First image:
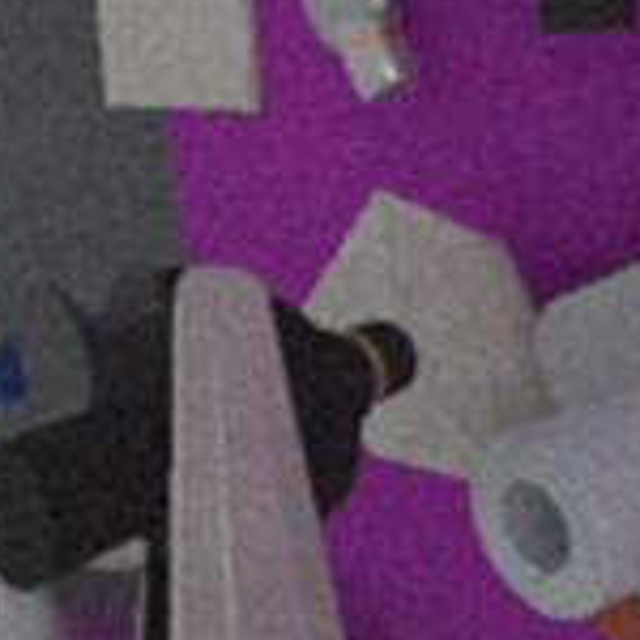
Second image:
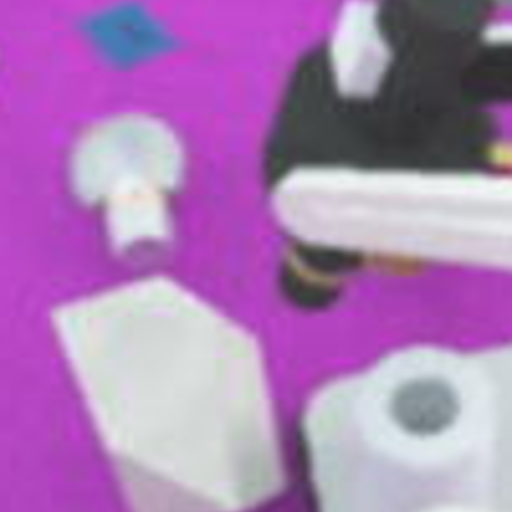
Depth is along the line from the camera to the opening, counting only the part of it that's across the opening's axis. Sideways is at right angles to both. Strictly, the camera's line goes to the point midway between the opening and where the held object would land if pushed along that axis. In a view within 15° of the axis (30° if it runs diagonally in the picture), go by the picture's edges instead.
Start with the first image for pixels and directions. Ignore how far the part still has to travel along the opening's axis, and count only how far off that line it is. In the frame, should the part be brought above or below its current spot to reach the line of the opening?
Below

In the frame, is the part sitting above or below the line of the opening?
Above

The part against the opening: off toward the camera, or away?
away

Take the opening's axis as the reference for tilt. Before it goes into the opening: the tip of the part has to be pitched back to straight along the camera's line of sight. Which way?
Toward the lens

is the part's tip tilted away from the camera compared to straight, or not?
yes

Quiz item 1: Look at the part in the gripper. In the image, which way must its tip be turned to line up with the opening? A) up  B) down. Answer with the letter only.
B

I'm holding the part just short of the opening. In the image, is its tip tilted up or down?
Up
